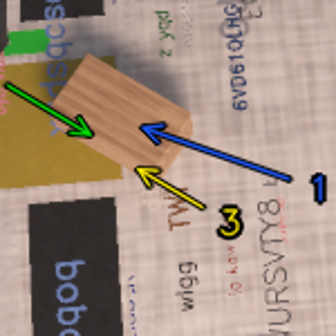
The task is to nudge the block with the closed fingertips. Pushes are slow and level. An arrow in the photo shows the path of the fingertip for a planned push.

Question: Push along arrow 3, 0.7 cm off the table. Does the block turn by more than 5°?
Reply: Yes
